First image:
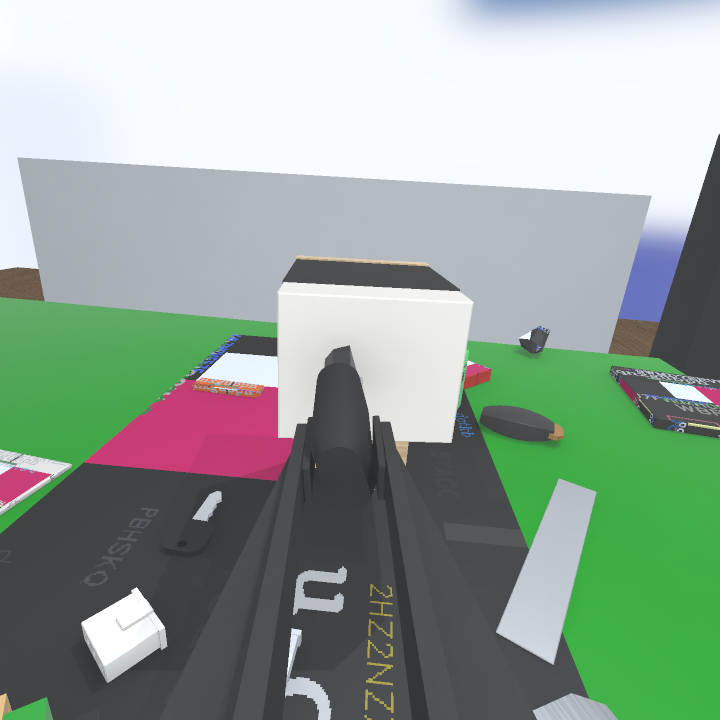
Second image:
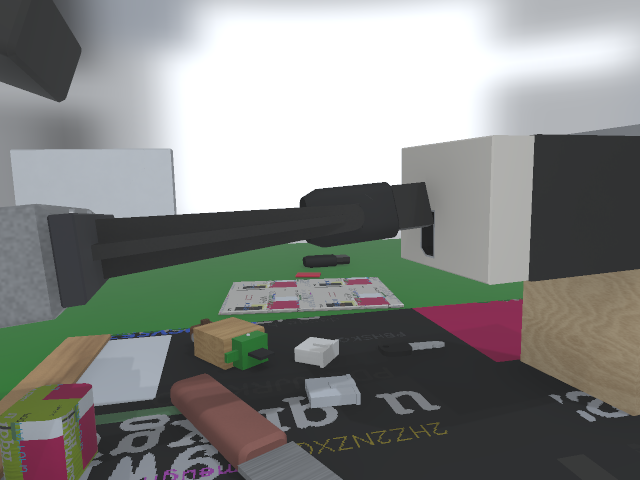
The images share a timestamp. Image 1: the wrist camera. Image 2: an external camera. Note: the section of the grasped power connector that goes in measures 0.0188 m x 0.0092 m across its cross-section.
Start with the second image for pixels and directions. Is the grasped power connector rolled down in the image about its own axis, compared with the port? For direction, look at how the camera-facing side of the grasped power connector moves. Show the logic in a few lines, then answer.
Across its leading end, its midline runs from (420, 184) to (428, 226)
Matched to the port, that would run from (423, 183) to (425, 226)
So it's rolled about 17° up in the image
=> No
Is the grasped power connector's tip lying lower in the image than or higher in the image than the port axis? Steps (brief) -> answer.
Leading end at (424, 205), port at (427, 233)
Gap along the axis ≈ 0.8 mm
Pushed straight in, it lands at (426, 205)
Its miss has a component of 27.8 px up in the image
Scale that way ≈ 2.28 px/mm
Offset = 27.8 / 2.28 = 12.2 mm
=> Higher
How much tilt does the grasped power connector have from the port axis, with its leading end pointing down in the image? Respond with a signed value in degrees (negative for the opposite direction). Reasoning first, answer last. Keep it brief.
Leading end at (424, 205)
20 mm back along its center line: (383, 210)
If it were straight, that would be at (383, 207)
The difference has a component of 3.3 px down in the image
At about 2.36 px/mm, that's 3.3 / 2.36 = 1.4 mm
Its back end leans asin(1.4 / 20) = 4° that way, so its leading end points up in the image
=> -4
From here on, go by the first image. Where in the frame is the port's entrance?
(345, 404)
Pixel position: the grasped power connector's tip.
(343, 372)
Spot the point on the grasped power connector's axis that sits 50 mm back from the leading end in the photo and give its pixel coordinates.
(343, 466)
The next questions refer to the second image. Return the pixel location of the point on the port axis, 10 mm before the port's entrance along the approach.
(407, 234)
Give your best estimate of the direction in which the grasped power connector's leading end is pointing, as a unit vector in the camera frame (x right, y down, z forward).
[0.94, -0.13, 0.31]
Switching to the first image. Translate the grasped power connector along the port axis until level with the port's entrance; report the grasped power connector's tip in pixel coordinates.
(343, 371)
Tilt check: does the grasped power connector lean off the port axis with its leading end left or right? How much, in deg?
Right, 1°
